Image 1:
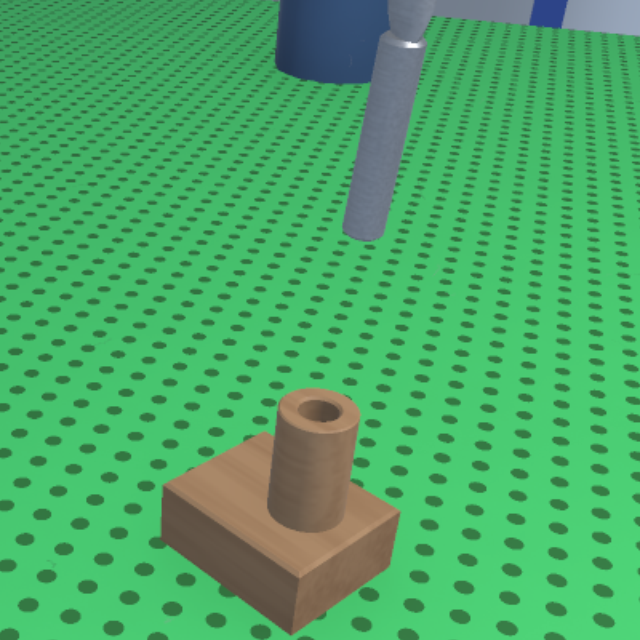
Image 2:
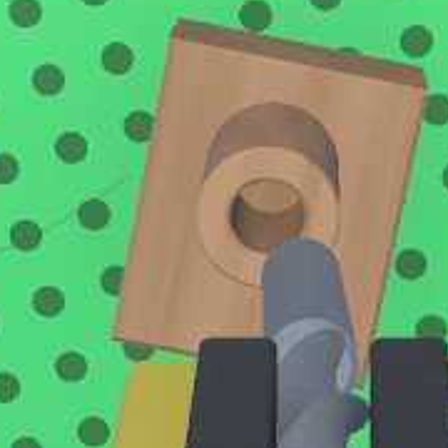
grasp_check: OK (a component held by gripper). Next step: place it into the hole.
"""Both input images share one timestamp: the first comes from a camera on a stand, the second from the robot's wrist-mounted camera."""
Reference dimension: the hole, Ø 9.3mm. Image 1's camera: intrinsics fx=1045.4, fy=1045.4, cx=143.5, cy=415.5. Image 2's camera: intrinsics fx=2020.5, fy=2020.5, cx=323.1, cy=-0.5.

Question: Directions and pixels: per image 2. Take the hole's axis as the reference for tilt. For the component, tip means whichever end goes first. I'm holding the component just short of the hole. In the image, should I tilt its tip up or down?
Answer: Up

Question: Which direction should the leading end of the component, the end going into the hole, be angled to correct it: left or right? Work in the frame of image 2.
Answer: right

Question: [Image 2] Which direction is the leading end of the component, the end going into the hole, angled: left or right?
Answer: left

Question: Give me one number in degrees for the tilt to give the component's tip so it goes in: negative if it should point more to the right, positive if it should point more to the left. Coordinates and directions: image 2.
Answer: -2°

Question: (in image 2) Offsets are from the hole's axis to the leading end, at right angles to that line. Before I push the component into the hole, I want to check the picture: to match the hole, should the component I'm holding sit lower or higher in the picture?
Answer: lower

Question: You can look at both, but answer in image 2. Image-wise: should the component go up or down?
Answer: Down

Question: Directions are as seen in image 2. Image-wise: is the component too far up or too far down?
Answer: Too far up

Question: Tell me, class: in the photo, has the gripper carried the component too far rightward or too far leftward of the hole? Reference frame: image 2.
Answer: It has carried it too far rightward.
